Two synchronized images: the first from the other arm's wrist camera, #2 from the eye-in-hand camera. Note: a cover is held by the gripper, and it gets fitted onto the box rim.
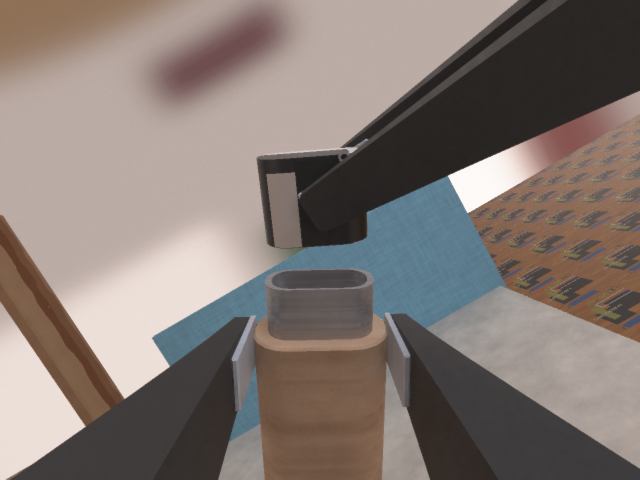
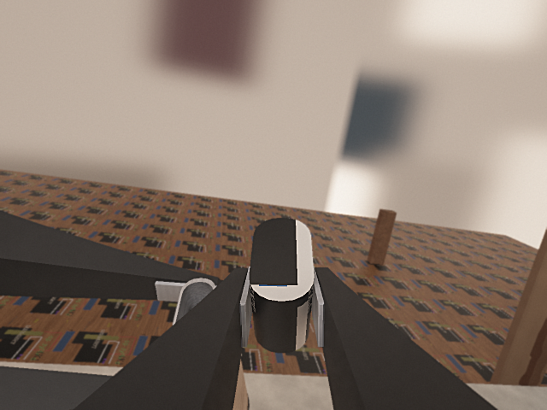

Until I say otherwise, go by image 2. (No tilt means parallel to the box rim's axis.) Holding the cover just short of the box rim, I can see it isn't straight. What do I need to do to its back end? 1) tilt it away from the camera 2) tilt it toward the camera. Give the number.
2

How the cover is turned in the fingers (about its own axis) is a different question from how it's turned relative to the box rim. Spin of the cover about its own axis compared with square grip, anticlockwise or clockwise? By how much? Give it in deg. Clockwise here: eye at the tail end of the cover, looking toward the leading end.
Clockwise, 1 degree
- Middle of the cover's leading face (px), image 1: (317, 237)
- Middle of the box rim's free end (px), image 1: (319, 278)
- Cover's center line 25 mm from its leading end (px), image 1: (310, 161)
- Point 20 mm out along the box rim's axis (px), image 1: (317, 203)
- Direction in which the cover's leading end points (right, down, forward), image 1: [0.08, 0.95, 0.31]
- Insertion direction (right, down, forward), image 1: [0.02, 0.95, 0.31]
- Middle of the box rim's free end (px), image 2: (194, 311)
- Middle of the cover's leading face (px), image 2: (281, 308)
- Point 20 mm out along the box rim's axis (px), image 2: (183, 277)
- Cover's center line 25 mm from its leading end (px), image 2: (281, 260)
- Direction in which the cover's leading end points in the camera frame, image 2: [0.02, 0.77, 0.63]
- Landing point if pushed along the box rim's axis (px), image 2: (281, 309)
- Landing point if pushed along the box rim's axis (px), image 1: (317, 240)

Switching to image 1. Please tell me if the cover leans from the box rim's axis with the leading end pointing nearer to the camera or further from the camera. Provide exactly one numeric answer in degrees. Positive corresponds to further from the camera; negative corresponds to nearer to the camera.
0

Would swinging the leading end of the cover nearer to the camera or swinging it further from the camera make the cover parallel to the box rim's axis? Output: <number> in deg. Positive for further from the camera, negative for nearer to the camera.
0
